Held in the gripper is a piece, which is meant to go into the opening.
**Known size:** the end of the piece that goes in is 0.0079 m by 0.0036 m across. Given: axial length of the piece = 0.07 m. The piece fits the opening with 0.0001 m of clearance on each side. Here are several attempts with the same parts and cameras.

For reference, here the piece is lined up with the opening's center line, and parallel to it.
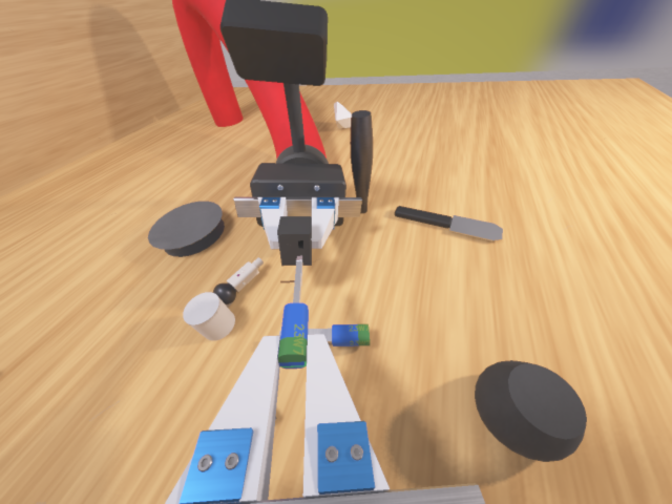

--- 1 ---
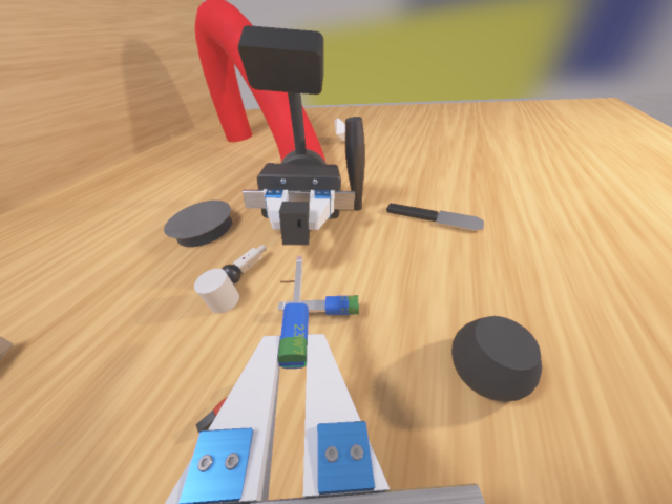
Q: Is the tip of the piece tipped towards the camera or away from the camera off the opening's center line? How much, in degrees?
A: Towards, 5°
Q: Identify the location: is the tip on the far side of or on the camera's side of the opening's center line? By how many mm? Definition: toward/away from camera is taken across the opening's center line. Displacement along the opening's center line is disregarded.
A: Far side, 1 mm
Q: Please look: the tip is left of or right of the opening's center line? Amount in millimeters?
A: Right, 4 mm

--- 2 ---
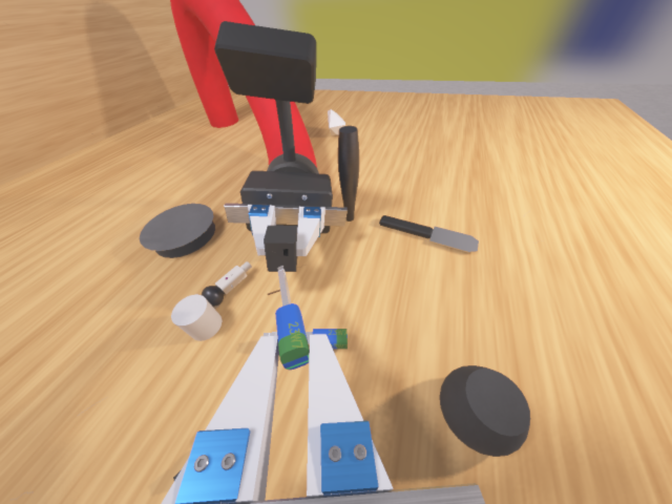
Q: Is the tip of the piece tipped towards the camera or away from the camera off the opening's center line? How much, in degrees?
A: Away, 11°
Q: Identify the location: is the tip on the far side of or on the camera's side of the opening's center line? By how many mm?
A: Camera's side, 4 mm
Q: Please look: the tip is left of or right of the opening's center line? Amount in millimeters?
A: Left, 1 mm

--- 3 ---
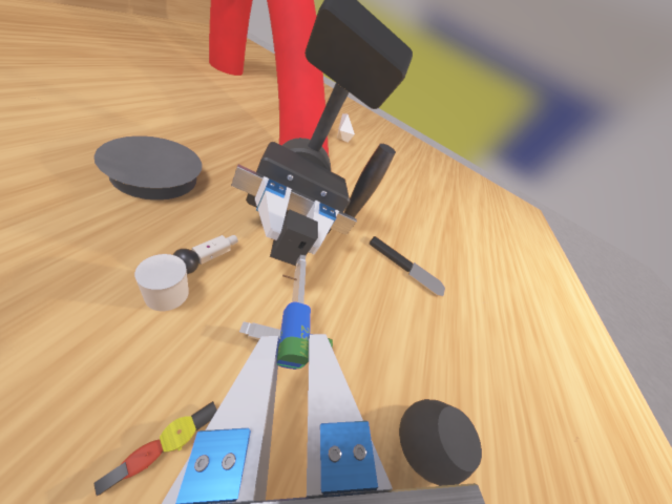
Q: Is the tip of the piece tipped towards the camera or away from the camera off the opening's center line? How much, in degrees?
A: 0°
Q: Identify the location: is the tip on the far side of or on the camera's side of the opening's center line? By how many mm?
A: 0 mm
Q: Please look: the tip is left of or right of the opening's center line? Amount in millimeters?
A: 0 mm

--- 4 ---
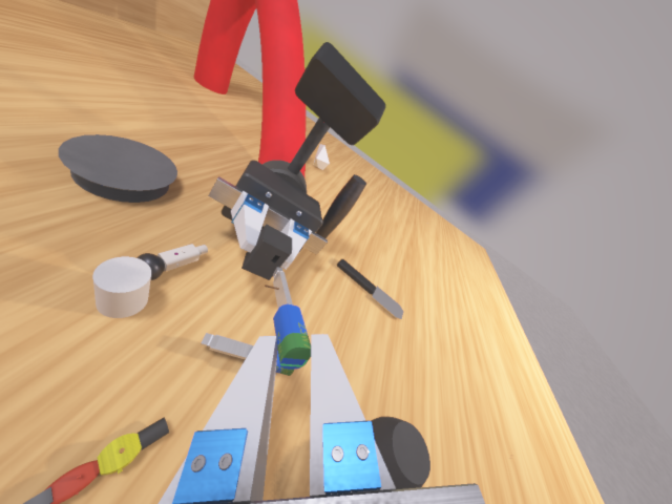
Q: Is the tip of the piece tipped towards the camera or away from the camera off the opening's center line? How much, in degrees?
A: Away, 7°
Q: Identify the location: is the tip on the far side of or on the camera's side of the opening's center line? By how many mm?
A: Camera's side, 3 mm
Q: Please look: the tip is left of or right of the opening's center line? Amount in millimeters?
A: Right, 2 mm

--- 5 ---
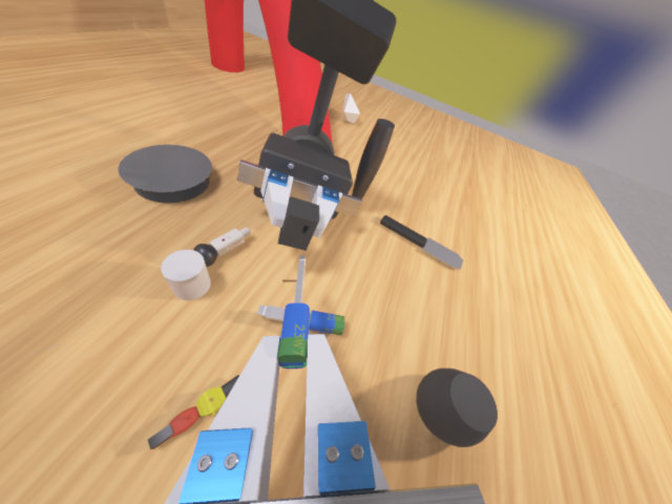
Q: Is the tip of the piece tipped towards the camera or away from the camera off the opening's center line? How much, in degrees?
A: Away, 3°
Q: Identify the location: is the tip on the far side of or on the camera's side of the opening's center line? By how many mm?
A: Far side, 3 mm
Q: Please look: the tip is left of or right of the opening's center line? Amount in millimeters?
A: 0 mm

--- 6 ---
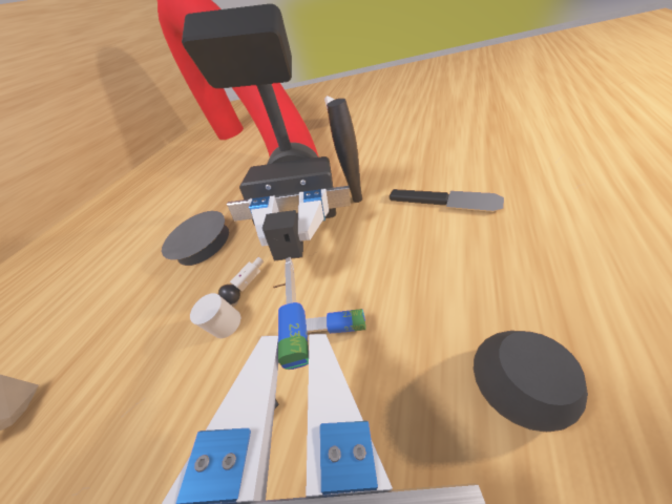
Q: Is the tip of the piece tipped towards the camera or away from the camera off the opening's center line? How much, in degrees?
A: Away, 2°
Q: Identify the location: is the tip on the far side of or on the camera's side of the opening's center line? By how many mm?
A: Far side, 1 mm
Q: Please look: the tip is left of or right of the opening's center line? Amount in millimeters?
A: Right, 4 mm

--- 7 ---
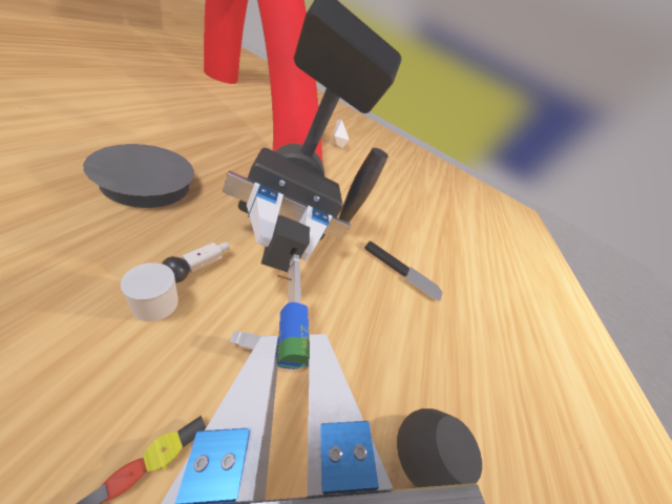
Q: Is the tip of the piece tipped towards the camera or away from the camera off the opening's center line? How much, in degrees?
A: Towards, 1°
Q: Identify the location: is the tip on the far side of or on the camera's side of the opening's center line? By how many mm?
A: Camera's side, 2 mm
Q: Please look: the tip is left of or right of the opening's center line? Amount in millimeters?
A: Right, 1 mm
